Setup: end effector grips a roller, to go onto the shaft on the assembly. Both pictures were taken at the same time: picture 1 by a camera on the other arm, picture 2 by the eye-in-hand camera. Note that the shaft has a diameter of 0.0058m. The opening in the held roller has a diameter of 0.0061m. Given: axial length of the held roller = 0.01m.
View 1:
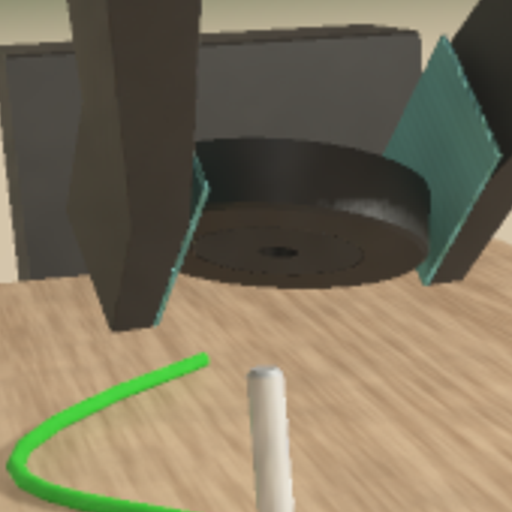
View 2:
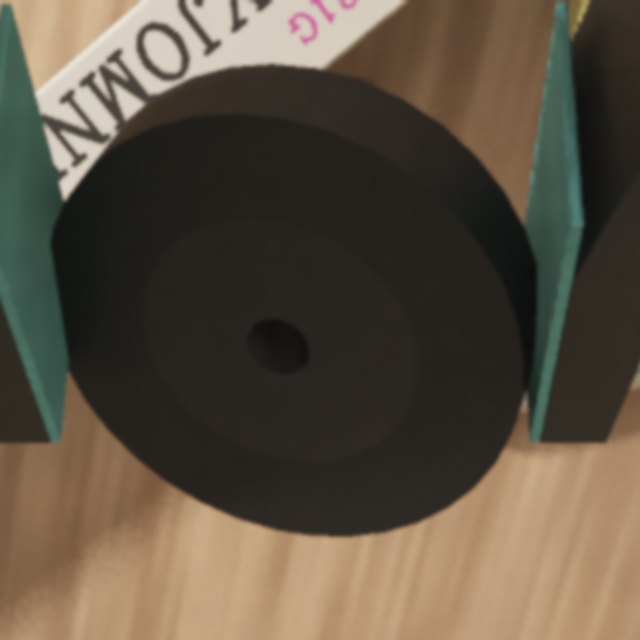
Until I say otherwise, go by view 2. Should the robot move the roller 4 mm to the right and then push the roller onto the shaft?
No. Tilt the roller's rear end 15° to the right and 19° toward the top of the picture, pivoting on its leading end. Then make that move, and guide it straight on.
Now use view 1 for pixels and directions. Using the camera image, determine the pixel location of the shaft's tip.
[264, 368]
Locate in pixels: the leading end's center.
[278, 252]
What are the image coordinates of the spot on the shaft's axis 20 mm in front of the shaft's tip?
[254, 238]
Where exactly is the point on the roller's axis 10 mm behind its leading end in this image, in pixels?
[280, 188]
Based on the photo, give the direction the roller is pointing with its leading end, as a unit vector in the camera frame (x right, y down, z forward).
[-0.03, 0.99, -0.11]
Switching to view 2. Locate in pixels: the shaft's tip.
[351, 249]
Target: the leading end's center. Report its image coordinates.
[310, 287]
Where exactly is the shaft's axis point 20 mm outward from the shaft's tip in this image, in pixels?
[348, 293]
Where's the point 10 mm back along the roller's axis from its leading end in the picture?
[278, 345]
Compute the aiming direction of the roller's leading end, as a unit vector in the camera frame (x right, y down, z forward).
[0.27, -0.68, 0.69]
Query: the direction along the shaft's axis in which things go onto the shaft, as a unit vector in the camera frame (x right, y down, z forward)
[0.01, -0.41, 0.91]
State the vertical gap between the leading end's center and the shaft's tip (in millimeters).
18 mm
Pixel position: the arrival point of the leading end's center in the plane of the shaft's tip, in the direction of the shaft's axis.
[316, 249]
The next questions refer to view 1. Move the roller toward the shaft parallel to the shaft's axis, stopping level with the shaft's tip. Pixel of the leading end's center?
[286, 364]
